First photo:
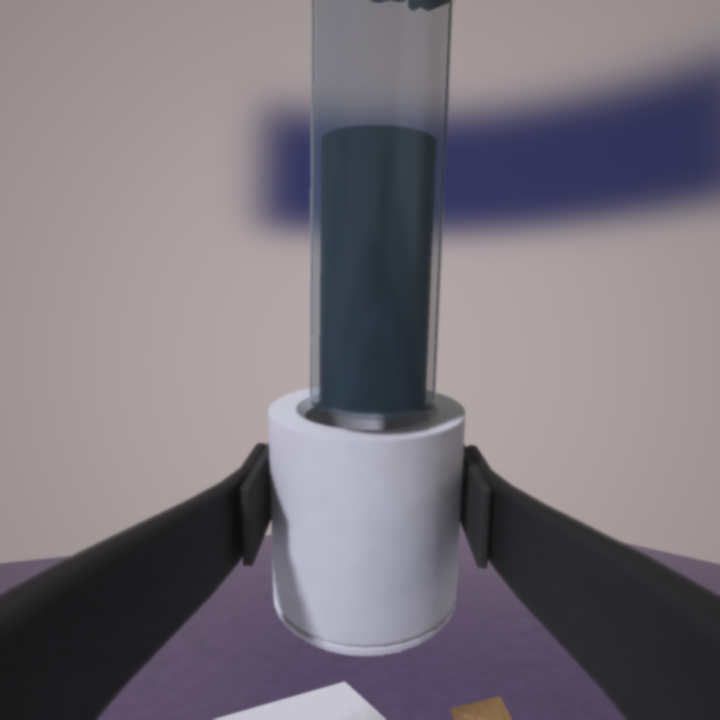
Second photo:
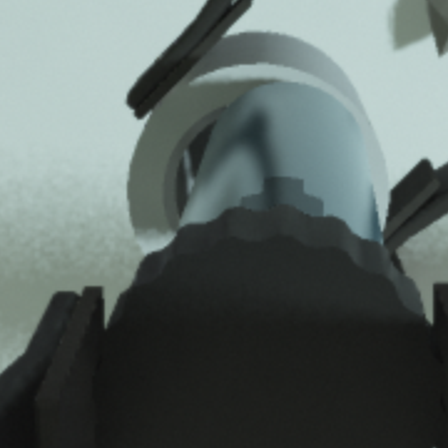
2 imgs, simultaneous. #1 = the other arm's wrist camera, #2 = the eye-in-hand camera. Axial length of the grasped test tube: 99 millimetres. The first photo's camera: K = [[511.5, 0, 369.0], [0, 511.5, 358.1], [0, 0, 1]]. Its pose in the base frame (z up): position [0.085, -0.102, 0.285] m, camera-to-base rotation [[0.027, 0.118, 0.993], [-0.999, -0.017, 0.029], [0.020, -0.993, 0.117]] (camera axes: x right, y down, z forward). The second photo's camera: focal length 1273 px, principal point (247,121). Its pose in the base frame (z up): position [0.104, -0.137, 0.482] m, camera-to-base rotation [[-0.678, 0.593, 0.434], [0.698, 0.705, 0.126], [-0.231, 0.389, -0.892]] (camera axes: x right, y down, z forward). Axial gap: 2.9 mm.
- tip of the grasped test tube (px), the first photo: (372,405)
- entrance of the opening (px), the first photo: (366,406)
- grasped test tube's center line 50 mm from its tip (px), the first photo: (378,167)
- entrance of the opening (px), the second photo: (257,193)
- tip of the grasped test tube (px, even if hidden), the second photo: (286,159)
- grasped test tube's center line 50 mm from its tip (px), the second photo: (279,248)
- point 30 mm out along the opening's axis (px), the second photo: (257,241)
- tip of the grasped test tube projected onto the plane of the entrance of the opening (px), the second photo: (286,155)
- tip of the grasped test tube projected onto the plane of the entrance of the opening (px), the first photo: (372,417)
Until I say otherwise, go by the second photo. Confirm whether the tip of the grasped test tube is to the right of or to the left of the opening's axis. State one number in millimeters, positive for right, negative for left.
4.9
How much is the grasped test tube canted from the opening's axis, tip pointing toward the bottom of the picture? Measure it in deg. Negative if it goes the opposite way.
-1
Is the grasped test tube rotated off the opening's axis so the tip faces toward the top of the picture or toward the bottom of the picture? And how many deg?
up, 1 degree
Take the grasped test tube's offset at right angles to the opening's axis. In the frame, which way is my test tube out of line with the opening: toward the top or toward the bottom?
top
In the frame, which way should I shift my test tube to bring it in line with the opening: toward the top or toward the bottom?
bottom
